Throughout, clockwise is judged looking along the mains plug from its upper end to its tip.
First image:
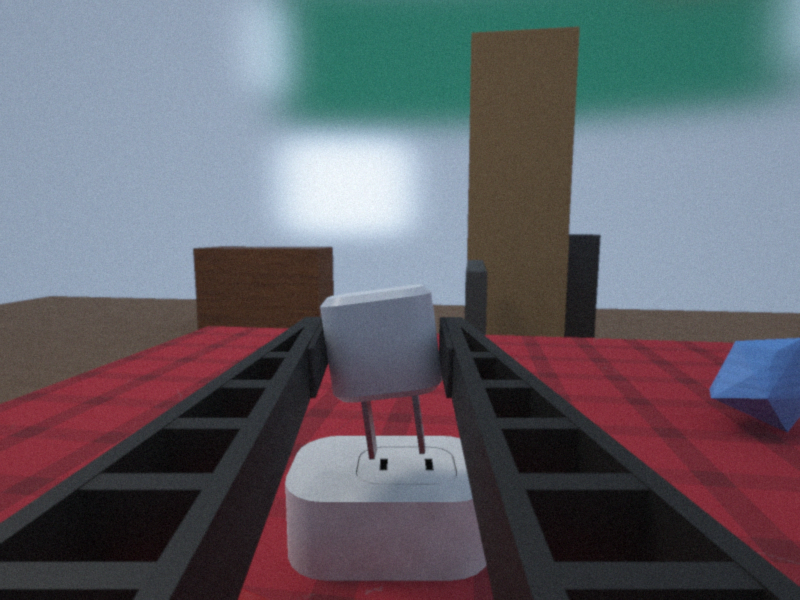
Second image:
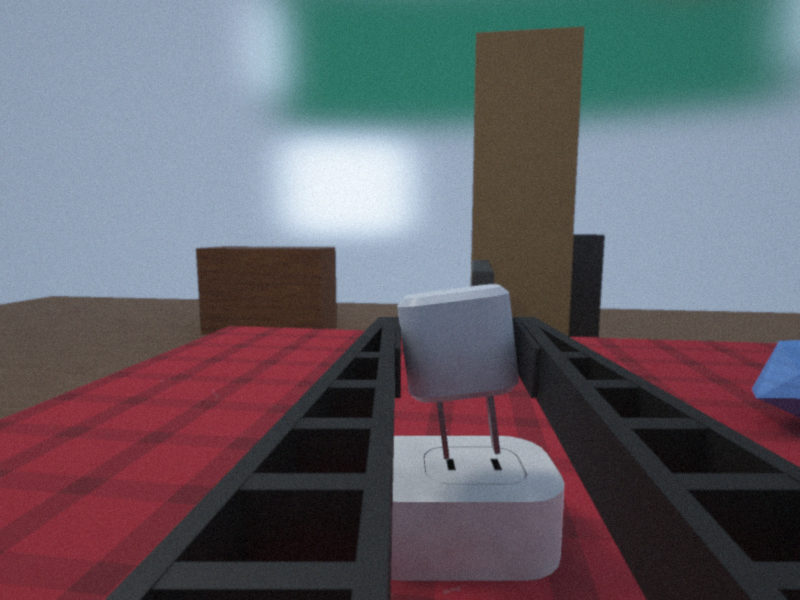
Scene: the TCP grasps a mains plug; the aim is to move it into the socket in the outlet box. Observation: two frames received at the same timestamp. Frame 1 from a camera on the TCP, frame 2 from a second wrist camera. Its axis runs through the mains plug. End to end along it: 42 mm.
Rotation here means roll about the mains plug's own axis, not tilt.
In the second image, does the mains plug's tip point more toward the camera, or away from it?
Away
